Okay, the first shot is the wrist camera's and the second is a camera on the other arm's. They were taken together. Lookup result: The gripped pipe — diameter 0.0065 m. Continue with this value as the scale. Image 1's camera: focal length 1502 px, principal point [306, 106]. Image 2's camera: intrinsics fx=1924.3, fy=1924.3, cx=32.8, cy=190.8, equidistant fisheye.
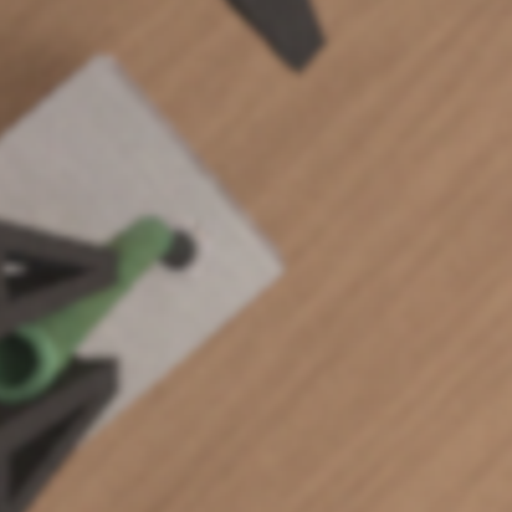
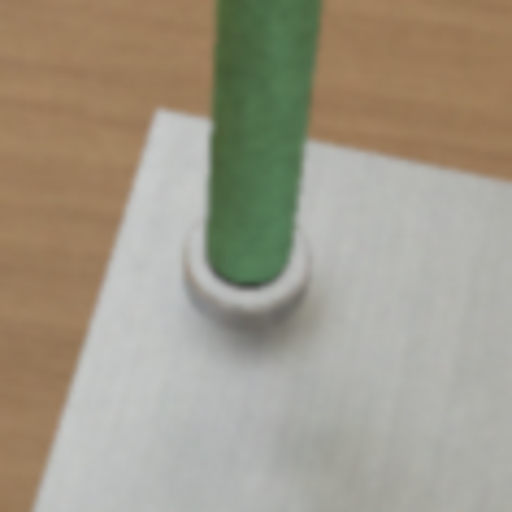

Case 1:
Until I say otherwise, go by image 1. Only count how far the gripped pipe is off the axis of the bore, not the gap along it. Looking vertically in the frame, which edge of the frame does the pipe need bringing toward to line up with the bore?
The bottom edge

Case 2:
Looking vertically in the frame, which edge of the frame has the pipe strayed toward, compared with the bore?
The top edge

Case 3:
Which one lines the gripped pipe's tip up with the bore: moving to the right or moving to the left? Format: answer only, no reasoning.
Right
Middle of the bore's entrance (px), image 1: [176, 250]
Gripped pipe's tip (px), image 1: [149, 236]
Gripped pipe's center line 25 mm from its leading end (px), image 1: [131, 252]
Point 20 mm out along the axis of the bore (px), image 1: [164, 263]
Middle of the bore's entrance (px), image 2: [247, 253]
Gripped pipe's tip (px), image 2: [248, 244]
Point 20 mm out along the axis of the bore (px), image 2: [260, 98]
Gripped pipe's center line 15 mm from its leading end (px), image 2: [259, 122]
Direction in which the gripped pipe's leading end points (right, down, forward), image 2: [0.05, 0.55, 0.83]
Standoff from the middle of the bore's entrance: 8.4 mm
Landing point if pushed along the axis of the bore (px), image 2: [243, 303]
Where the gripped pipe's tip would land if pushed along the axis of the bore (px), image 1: [154, 231]
